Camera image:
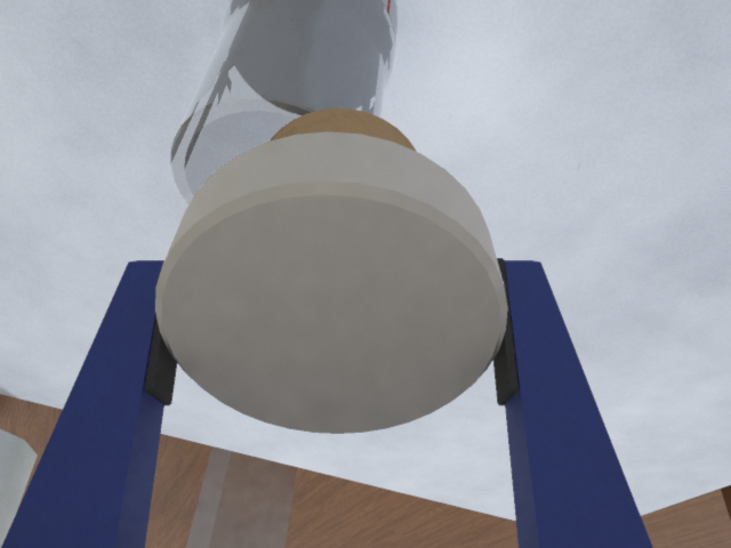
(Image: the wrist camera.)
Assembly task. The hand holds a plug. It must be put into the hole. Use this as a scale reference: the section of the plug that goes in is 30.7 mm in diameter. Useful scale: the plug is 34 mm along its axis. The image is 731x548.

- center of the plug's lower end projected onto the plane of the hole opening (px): (343, 171)
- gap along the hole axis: 4.0 mm

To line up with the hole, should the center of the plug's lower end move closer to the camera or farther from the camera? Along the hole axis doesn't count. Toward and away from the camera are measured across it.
farther

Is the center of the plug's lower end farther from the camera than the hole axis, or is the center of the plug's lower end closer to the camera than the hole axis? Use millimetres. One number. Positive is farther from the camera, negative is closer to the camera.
-6.9

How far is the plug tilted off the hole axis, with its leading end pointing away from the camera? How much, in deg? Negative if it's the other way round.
10.5

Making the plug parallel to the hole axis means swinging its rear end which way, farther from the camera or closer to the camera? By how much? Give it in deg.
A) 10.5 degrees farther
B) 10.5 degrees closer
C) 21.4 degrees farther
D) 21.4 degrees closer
A

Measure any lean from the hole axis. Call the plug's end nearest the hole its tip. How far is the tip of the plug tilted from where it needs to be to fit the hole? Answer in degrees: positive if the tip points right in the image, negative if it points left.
-2.0°
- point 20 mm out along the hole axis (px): (249, 270)
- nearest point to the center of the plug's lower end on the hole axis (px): (268, 200)
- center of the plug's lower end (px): (341, 187)

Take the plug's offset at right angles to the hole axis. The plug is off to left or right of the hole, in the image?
Right
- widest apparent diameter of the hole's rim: 178 px
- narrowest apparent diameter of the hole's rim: 128 px
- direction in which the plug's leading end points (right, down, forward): [0.00, -0.65, 0.76]
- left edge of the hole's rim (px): (184, 165)
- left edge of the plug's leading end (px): (257, 169)
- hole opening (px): (272, 185)
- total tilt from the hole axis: 10.7 degrees
